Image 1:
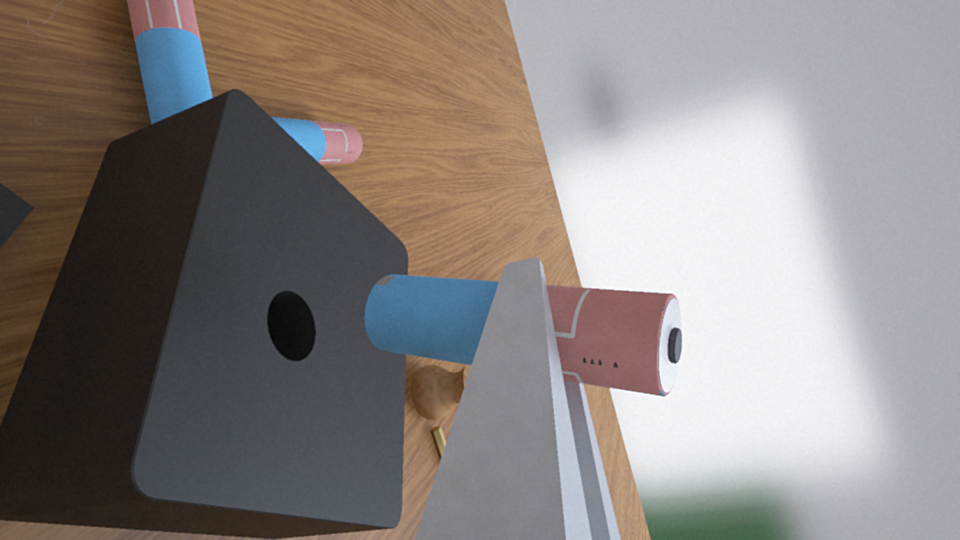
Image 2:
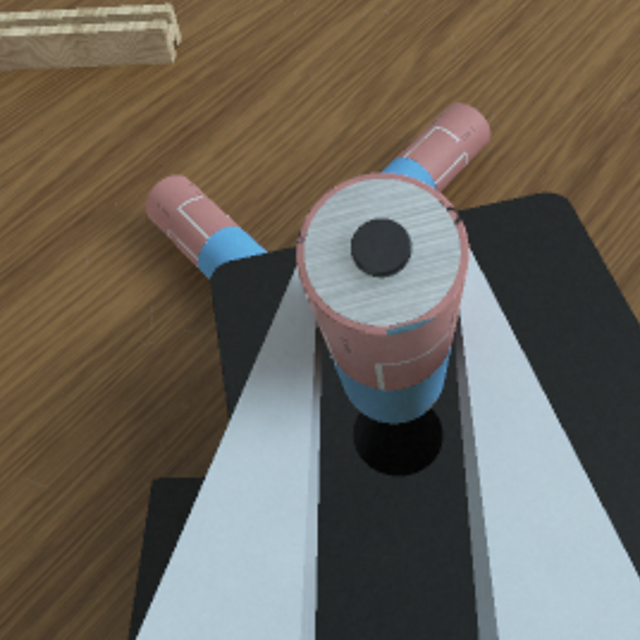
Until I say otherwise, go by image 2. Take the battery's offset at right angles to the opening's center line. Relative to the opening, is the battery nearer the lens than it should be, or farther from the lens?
Nearer
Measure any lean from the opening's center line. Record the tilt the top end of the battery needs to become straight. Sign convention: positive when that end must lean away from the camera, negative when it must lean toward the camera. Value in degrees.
20°
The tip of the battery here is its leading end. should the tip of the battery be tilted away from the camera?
no
